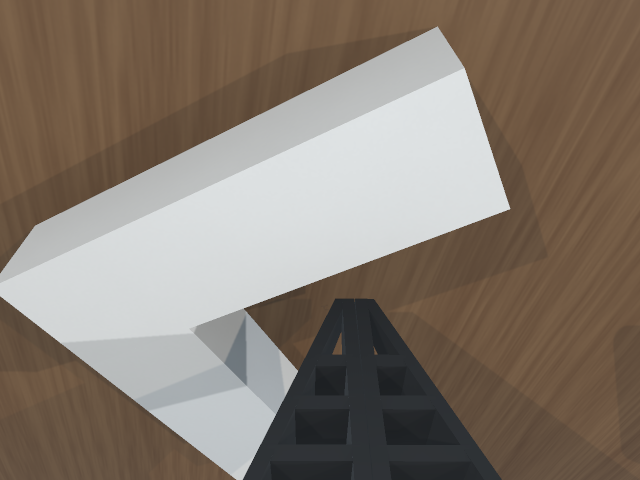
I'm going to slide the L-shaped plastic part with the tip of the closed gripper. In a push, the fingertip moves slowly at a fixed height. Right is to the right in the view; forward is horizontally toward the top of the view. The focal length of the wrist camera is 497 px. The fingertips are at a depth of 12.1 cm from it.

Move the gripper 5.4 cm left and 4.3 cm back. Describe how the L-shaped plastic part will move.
It slides, and turns clockwise by about 25° (seen from above).
